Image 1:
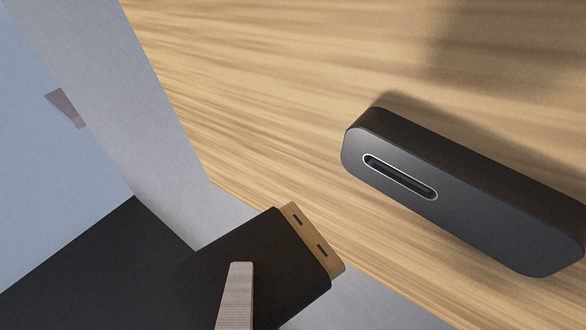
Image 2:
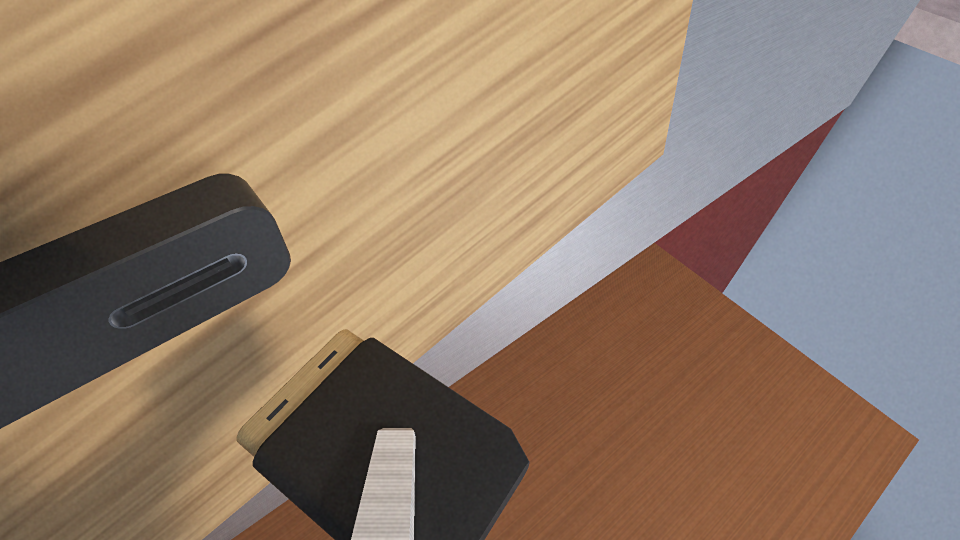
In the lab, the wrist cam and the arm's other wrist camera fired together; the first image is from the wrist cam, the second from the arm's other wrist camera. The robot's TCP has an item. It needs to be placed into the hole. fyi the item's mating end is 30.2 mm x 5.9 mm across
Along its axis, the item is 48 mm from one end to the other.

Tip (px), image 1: [316, 233]
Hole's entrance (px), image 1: [398, 176]
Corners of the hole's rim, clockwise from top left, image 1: [366, 152], [438, 192], [432, 201], [363, 162]
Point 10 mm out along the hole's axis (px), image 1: [385, 193]
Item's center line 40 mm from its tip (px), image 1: [207, 306]
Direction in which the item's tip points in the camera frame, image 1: [0.82, -0.45, 0.36]
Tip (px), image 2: [296, 382]
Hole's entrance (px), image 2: [181, 289]
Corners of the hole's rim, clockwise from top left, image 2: [106, 315], [238, 251], [247, 267], [121, 330]
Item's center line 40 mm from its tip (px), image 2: [452, 500]
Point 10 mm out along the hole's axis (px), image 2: [197, 317]
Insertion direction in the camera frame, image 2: [-0.63, -0.61, 0.48]
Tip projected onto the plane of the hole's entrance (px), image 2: [224, 266]
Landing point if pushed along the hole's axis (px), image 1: [373, 164]
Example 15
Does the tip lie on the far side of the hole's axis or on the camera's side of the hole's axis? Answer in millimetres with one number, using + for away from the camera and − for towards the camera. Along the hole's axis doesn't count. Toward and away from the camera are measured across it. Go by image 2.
-1
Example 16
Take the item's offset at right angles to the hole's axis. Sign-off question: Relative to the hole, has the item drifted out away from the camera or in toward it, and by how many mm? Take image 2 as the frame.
In toward the camera, 1 mm
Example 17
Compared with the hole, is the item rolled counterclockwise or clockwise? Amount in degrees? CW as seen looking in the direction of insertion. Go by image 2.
0 degrees
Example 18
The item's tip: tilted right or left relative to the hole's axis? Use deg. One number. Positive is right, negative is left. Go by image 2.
-16
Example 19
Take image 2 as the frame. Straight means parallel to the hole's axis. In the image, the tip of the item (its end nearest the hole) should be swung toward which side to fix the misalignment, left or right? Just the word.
right
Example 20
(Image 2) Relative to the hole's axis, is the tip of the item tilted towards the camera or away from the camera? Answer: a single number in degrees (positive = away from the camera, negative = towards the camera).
1
